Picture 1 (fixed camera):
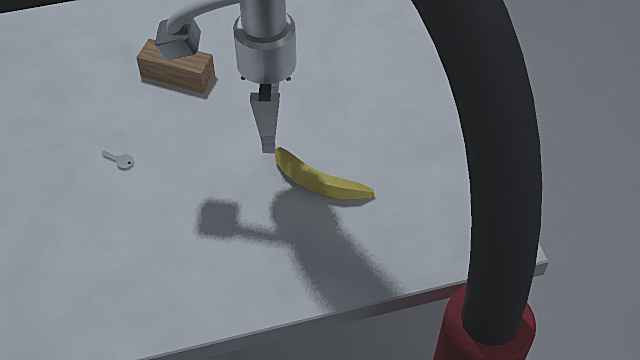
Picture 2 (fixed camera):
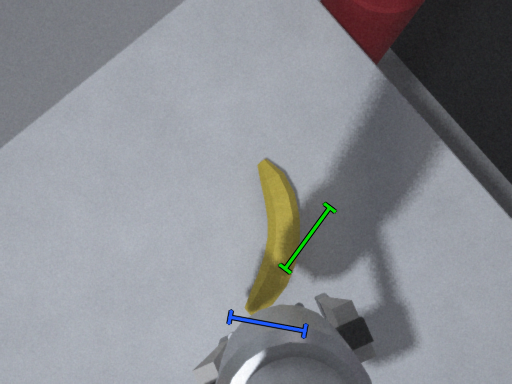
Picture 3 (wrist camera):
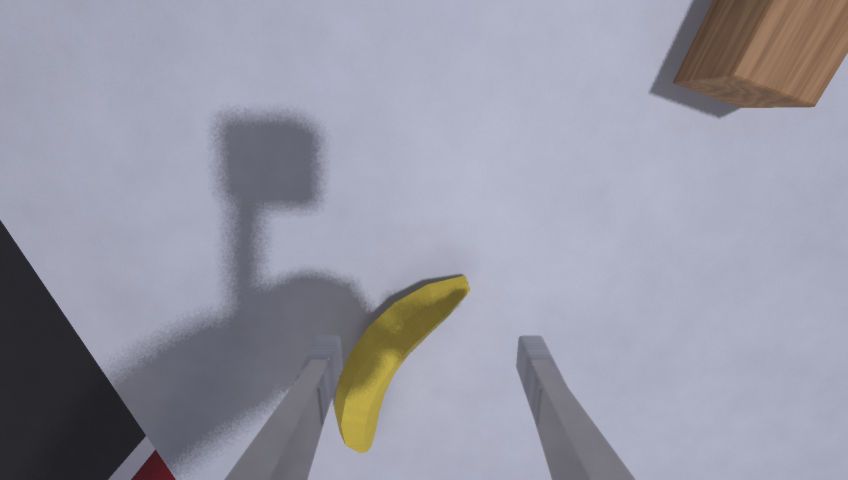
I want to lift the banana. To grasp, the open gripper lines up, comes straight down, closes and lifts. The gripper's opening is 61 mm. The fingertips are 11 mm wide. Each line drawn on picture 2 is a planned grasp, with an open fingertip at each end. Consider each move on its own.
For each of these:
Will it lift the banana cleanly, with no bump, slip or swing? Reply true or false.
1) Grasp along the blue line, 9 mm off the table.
false
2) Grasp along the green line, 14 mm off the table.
false
